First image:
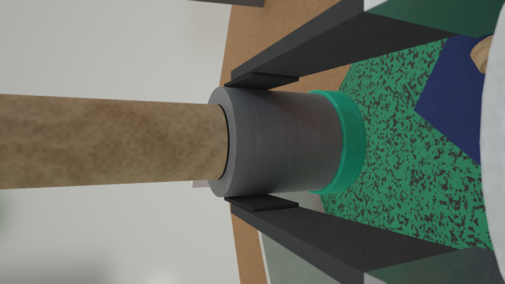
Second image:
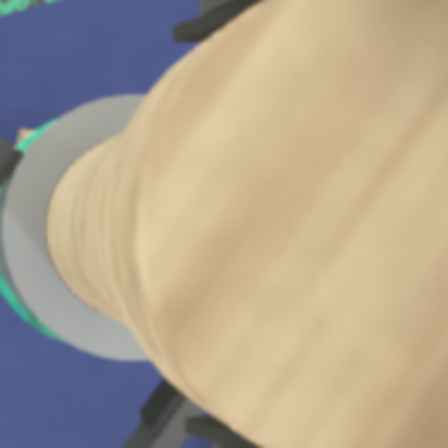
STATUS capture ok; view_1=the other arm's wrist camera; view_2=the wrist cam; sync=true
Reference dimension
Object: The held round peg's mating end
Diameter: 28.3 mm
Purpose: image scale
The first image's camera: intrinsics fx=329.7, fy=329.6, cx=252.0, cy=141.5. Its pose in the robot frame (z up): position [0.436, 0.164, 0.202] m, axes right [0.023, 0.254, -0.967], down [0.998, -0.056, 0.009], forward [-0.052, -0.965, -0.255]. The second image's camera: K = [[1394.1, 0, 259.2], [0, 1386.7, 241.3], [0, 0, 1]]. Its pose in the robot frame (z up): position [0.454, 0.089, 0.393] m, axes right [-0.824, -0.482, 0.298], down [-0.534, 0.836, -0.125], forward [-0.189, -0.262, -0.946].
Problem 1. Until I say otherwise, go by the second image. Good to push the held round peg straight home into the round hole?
Yes. It's lined up and straight, so guide it straight in.
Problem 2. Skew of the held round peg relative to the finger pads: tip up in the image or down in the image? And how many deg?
0°
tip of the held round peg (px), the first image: (215, 142)
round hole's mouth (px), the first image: (217, 141)
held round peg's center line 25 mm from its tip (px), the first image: (146, 141)
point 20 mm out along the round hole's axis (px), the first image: (163, 141)
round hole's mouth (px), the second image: (138, 227)
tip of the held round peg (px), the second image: (139, 227)
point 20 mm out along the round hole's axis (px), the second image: (157, 226)
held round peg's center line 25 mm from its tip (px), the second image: (163, 227)
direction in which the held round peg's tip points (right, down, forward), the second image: [-0.22, -0.01, 0.98]
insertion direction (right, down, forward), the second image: [-0.22, 0.00, 0.98]
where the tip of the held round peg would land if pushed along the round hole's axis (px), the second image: (138, 227)
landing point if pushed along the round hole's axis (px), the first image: (217, 142)
